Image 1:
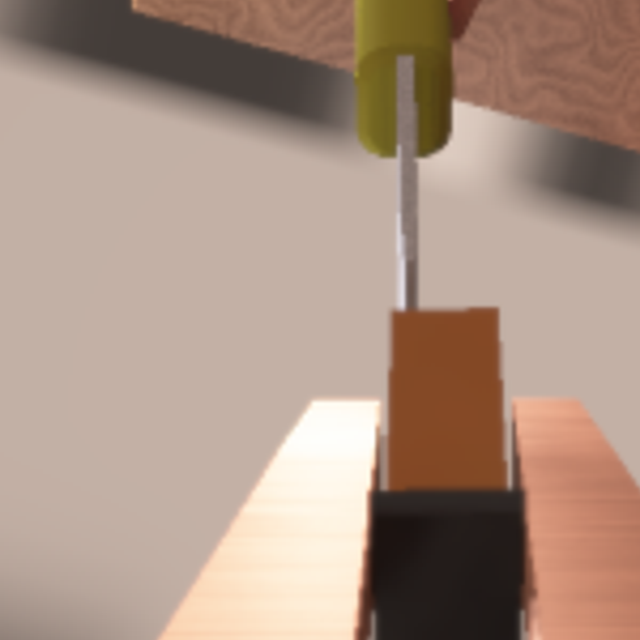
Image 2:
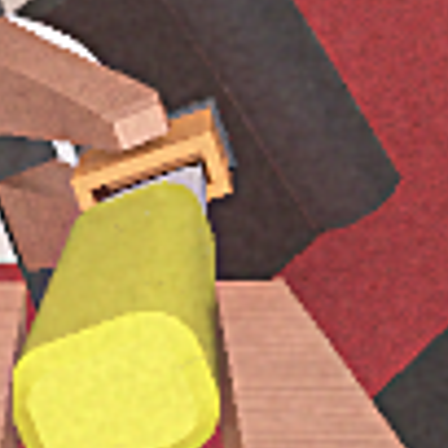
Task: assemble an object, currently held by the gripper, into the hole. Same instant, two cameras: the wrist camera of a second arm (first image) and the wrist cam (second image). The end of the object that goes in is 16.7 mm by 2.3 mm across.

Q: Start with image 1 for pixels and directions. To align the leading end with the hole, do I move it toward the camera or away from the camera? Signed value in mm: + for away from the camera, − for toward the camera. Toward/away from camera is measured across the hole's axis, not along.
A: -2.6

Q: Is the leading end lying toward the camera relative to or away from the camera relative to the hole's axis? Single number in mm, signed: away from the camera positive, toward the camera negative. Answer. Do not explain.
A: +2.6

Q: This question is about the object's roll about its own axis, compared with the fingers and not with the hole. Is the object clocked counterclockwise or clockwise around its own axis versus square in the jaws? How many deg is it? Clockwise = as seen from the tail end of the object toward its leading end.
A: Counterclockwise, 21°

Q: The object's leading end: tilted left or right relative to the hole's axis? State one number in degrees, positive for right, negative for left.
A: +1

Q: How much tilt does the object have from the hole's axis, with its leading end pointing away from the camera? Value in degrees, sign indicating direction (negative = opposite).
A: 0
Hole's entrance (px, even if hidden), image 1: (445, 403)
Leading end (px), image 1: (409, 299)
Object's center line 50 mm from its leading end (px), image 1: (404, 96)
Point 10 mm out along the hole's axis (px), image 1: (445, 347)
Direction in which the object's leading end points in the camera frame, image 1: [0.02, 0.64, -0.77]
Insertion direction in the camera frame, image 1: [0.00, 0.65, -0.76]
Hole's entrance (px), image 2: (151, 186)
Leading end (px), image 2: (153, 183)
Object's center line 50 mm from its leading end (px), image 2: (141, 247)
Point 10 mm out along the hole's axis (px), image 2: (149, 197)
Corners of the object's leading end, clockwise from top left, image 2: (119, 192), (184, 167), (187, 174), (122, 199)
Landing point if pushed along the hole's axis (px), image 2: (156, 158)
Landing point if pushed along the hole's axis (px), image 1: (407, 422)

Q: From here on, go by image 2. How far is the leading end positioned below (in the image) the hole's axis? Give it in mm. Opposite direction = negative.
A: -4.8

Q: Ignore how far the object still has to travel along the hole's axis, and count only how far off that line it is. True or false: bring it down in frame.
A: True

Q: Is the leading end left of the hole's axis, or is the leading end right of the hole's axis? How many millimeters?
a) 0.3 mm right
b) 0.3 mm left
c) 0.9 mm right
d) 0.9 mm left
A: c

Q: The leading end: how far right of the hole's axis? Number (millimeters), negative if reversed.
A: +0.9
